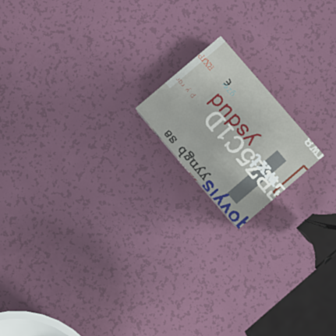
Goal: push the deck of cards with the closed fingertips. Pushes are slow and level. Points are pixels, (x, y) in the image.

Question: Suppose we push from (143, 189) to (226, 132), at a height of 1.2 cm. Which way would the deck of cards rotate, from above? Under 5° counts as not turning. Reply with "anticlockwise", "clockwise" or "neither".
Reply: neither
